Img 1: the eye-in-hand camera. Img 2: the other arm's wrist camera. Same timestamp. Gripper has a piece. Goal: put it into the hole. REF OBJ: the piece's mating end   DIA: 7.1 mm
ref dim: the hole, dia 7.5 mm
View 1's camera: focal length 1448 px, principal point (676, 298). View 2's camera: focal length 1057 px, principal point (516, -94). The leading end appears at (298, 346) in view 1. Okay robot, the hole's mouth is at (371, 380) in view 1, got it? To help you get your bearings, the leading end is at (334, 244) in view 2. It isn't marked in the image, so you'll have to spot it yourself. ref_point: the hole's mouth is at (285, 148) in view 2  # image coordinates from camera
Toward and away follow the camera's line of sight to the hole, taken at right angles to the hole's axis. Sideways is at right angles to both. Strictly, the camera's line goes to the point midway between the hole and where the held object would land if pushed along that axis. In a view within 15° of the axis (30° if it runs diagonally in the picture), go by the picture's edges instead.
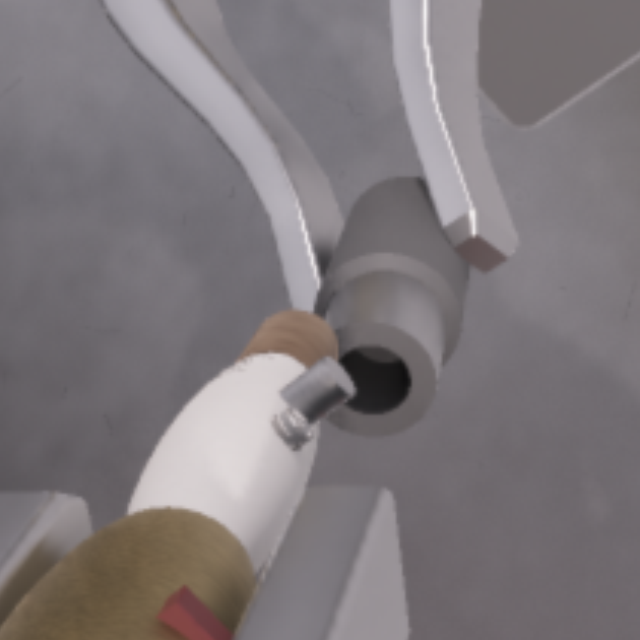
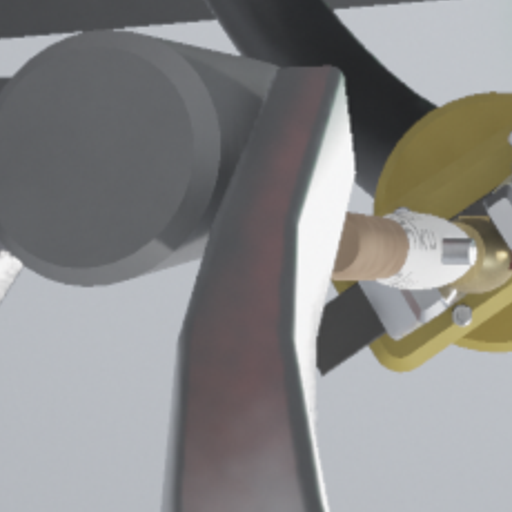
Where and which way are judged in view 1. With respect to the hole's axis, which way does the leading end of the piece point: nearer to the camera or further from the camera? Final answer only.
further

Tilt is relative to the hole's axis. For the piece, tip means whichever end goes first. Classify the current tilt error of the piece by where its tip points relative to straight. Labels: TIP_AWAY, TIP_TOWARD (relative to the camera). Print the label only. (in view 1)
TIP_AWAY

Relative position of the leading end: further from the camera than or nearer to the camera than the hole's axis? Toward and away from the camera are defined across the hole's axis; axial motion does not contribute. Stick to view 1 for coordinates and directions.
nearer

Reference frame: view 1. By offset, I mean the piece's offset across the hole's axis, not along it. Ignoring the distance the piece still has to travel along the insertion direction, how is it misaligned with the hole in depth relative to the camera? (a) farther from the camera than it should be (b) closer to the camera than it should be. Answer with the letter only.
b
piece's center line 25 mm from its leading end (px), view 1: (247, 440)
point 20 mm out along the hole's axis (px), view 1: (343, 487)
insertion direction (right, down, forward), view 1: [-0.07, -0.39, 0.92]
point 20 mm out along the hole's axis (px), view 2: (336, 147)
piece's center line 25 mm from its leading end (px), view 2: (407, 250)
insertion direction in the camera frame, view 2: [-0.08, -0.21, -0.97]
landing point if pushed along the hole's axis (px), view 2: (302, 257)
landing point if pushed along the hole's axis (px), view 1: (319, 290)
